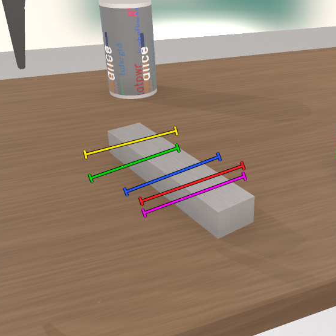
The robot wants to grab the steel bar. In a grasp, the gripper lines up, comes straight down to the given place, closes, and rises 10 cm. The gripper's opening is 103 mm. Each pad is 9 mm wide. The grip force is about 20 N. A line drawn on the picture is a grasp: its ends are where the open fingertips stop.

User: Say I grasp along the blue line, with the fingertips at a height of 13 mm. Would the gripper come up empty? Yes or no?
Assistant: No
